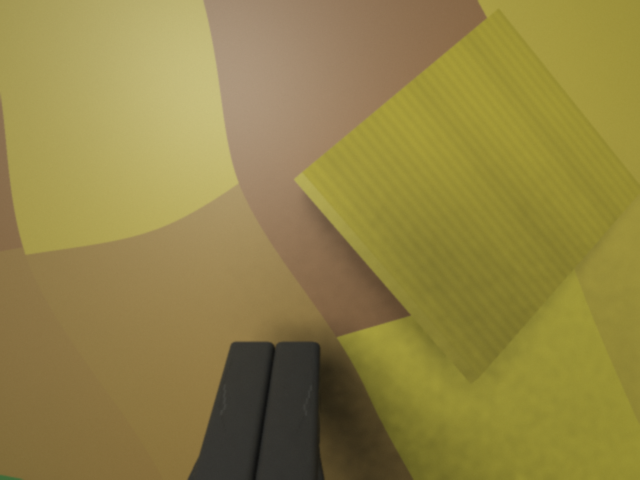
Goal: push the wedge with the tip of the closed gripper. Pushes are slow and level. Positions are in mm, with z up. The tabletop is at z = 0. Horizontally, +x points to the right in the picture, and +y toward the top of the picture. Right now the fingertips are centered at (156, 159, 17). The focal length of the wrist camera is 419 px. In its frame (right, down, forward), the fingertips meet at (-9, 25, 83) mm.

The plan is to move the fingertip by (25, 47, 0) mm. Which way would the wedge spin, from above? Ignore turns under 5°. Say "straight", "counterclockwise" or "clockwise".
clockwise

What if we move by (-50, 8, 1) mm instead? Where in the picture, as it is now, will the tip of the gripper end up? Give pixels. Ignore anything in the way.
(22, 326)

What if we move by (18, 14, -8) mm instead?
(362, 287)
